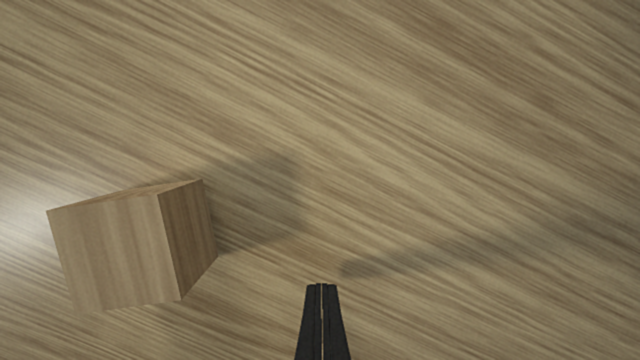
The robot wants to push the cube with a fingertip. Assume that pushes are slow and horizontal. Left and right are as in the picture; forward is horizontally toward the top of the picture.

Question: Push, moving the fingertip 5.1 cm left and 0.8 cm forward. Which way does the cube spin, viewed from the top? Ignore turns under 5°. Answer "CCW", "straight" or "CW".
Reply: CW
